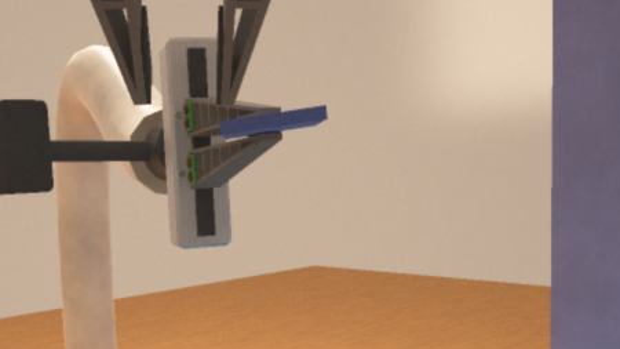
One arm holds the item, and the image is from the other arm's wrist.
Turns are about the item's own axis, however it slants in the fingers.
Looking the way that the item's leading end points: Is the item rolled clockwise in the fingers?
Yes
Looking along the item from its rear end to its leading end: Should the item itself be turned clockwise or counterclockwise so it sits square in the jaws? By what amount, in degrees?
Counterclockwise, 5°
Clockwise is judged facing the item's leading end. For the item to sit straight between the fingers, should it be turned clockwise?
Yes
